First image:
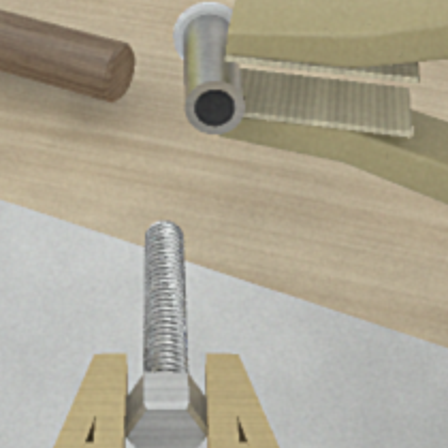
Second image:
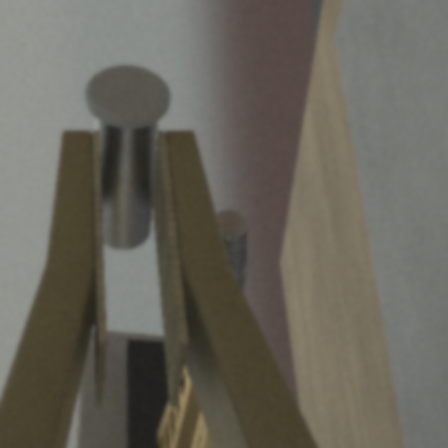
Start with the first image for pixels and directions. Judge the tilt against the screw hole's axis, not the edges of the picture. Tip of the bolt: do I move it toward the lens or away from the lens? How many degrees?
Away from the lens, 4°
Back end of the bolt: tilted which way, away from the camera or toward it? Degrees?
Away from the camera, 4°
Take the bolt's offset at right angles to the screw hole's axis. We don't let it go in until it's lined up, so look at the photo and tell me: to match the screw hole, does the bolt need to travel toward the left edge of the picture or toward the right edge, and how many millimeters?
Toward the right edge, 8 mm
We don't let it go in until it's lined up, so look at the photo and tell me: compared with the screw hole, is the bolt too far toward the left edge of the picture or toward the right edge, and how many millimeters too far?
Toward the left edge, 8 mm
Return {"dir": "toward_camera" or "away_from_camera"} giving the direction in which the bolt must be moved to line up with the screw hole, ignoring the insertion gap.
{"dir": "toward_camera"}
